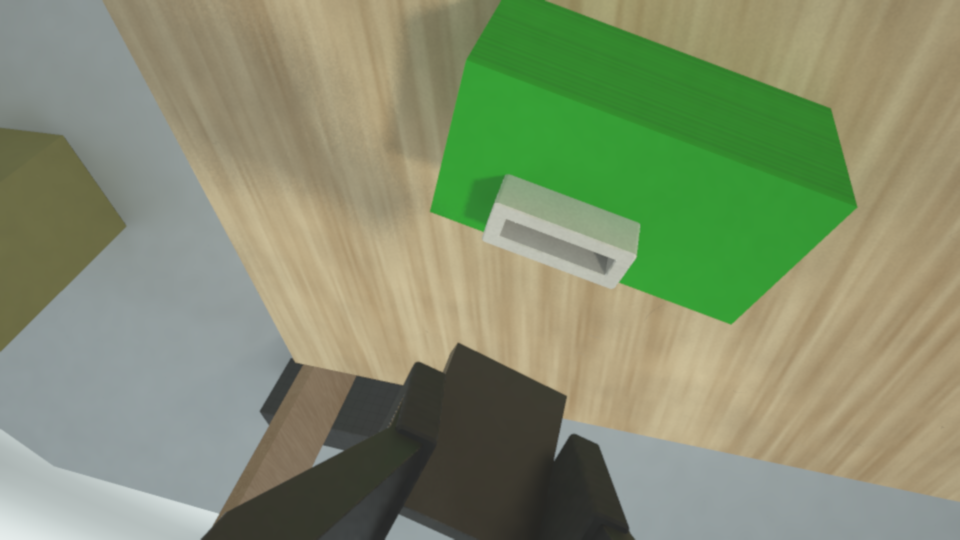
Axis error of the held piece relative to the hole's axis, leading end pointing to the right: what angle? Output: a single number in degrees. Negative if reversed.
1
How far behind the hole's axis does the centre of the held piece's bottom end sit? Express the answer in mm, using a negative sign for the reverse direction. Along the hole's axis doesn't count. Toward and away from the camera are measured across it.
9
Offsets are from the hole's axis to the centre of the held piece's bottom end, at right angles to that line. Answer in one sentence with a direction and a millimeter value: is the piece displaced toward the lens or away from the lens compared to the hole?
It is displaced 9 mm away from the lens.
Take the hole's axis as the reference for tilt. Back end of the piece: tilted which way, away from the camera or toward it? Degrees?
Toward the camera, 2°
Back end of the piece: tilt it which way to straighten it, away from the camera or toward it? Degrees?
Away from the camera, 2°
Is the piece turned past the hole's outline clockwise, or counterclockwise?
clockwise
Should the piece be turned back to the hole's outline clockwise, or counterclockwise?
counterclockwise
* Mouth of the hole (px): (556, 248)
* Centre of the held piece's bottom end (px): (508, 373)
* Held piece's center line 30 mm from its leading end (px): (472, 496)
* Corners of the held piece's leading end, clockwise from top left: (458, 341), (567, 395), (556, 404), (450, 352)
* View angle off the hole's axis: 45 degrees
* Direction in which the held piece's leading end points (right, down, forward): [0.28, -0.69, 0.67]
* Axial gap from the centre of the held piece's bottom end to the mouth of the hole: 34 mm
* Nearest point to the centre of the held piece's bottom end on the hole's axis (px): (528, 355)
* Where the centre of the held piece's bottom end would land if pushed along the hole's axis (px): (537, 269)
